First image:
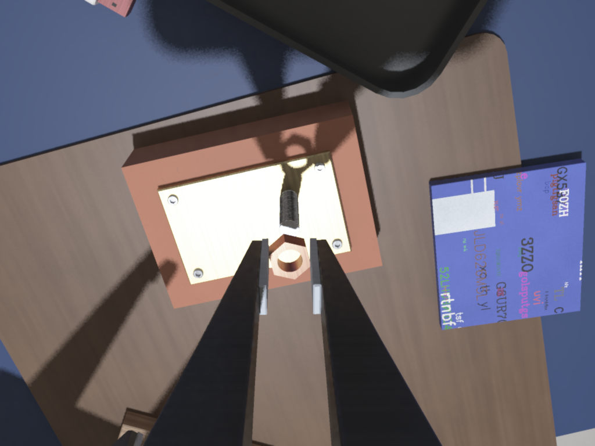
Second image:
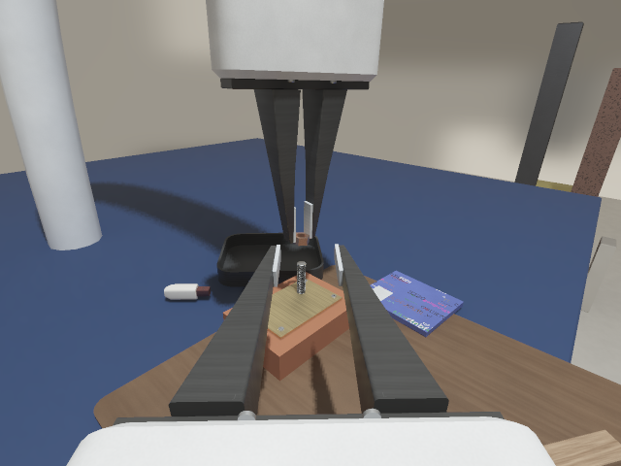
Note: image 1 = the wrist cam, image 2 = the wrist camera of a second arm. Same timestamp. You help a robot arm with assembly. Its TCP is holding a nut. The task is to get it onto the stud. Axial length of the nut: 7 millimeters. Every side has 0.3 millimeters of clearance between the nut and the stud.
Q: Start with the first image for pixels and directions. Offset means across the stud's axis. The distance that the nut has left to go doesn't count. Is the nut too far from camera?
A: No
